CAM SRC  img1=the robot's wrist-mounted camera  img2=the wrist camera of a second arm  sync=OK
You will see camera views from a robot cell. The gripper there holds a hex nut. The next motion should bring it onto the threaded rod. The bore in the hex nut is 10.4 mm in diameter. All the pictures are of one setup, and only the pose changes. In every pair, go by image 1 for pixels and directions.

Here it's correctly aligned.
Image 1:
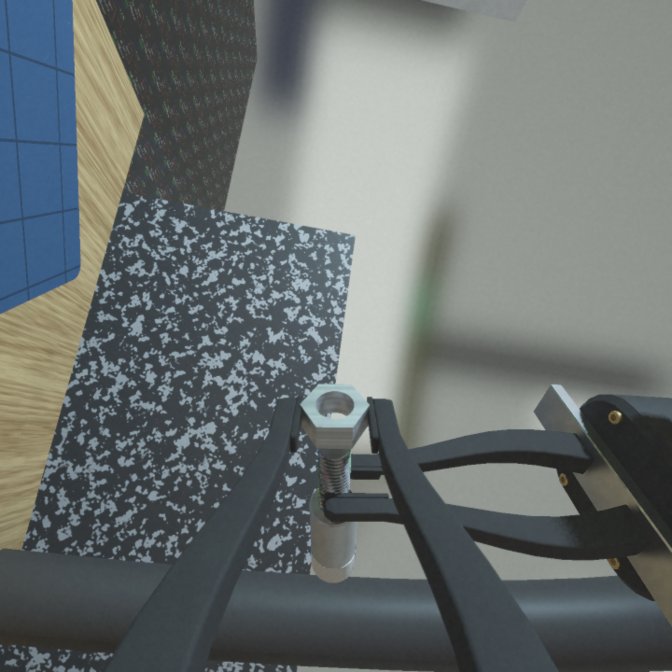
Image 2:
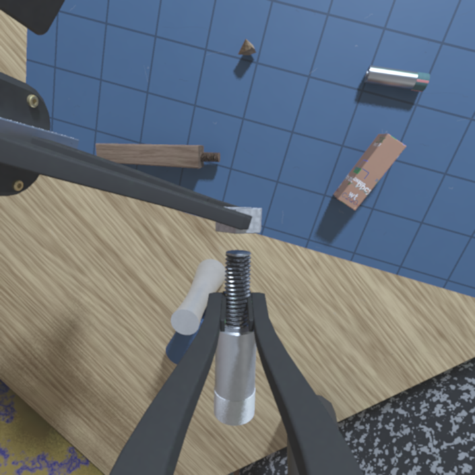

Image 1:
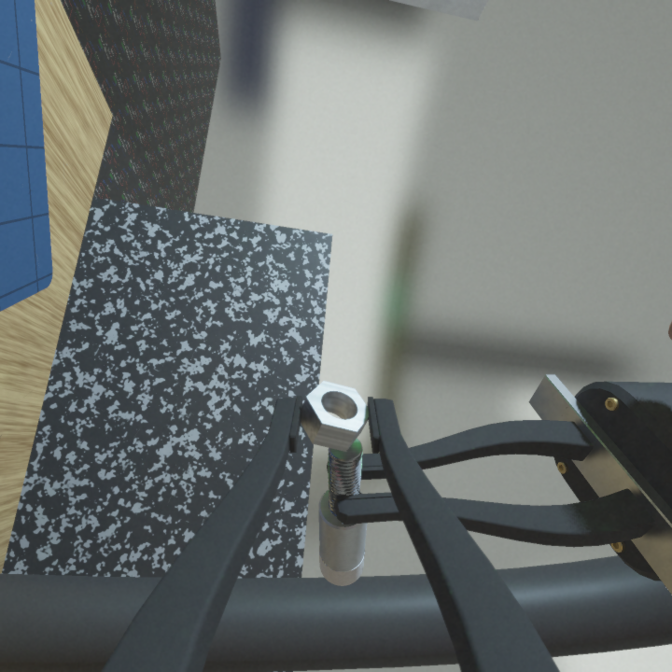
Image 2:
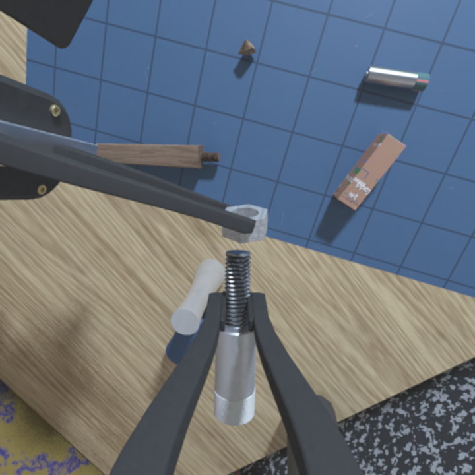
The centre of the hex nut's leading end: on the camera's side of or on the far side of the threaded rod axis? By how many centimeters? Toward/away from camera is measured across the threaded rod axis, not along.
far side, 0.16 cm

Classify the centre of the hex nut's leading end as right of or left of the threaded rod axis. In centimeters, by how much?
left, 0.46 cm
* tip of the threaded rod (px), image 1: [345, 446]
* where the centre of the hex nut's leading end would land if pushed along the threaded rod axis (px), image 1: [329, 441]

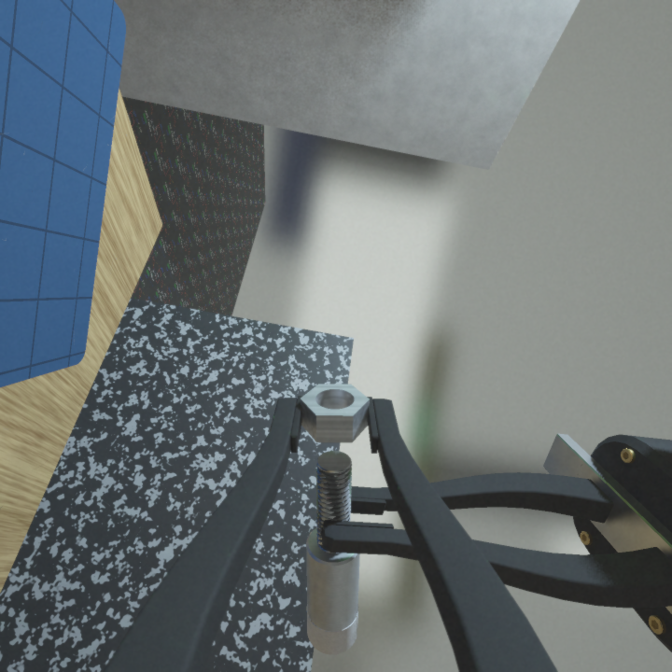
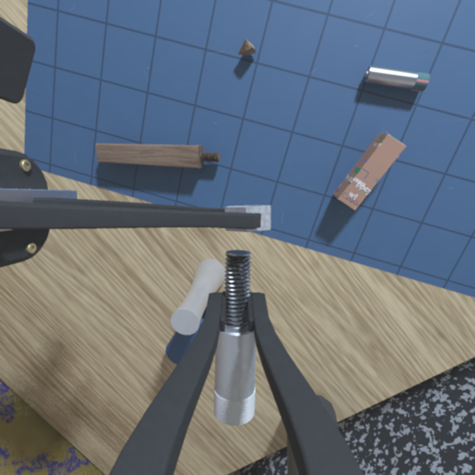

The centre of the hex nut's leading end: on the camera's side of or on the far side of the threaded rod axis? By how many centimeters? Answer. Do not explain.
far side, 0.37 cm

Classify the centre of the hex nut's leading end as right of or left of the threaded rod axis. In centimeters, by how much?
0.00 cm
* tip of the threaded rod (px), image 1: [334, 460]
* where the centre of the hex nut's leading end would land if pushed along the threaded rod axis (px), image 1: [334, 452]

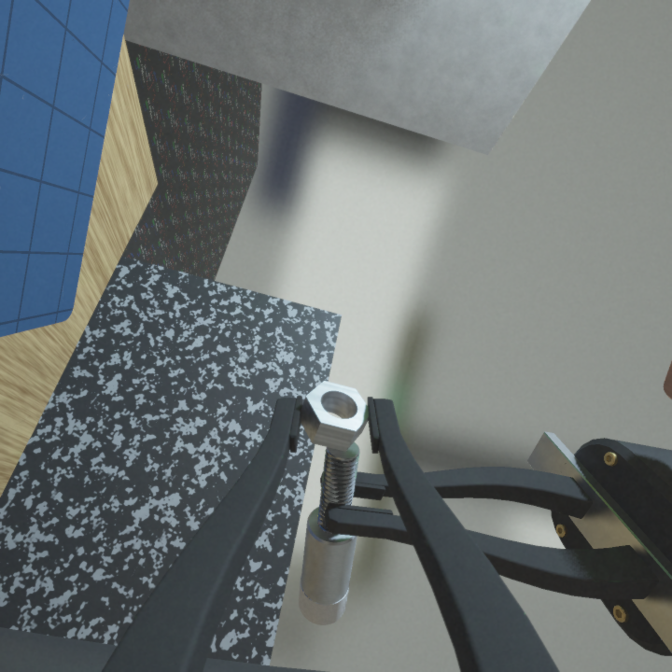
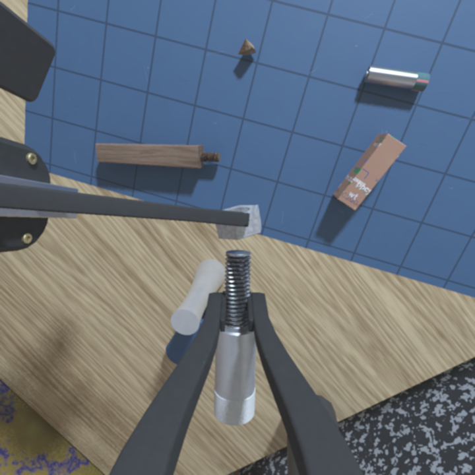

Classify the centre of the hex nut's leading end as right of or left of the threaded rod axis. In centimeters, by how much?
left, 0.45 cm
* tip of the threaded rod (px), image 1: [343, 447]
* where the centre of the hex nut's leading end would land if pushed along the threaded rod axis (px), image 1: [327, 446]

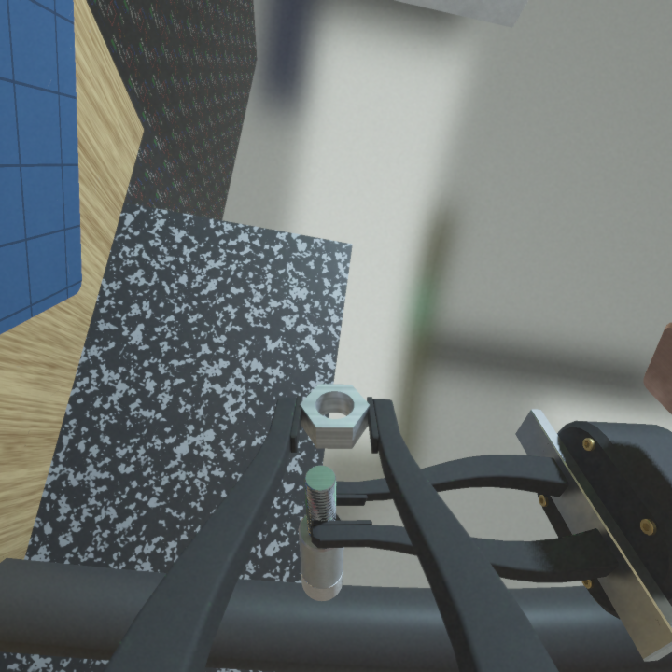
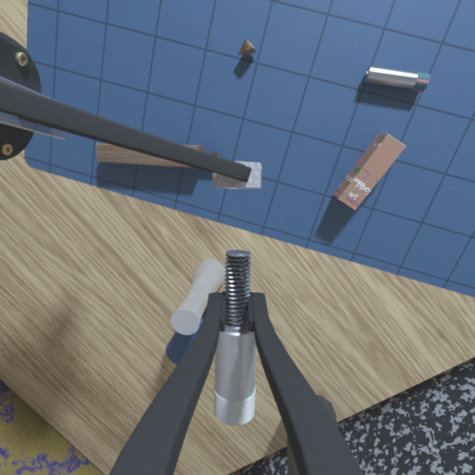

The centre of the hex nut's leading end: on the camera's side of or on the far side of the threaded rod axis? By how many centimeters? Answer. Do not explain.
camera's side, 0.04 cm

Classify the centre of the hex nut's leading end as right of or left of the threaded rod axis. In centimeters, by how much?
right, 0.42 cm
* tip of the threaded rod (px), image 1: [320, 477]
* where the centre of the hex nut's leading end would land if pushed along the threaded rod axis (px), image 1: [334, 478]

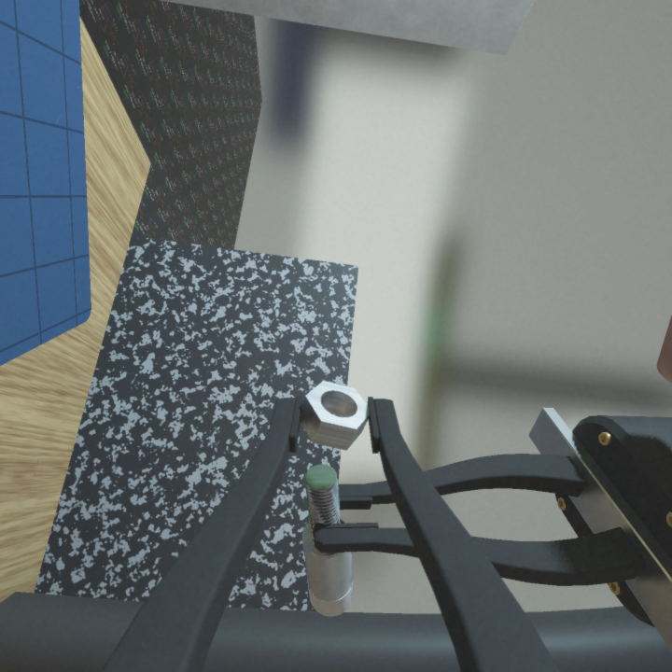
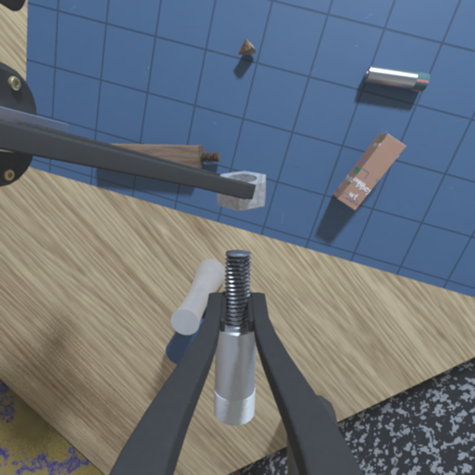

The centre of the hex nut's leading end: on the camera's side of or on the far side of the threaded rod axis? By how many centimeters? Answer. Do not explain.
far side, 0.11 cm

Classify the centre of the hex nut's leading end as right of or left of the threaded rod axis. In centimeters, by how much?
right, 0.37 cm
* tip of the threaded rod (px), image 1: [320, 476]
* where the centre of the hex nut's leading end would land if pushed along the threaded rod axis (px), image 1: [333, 472]
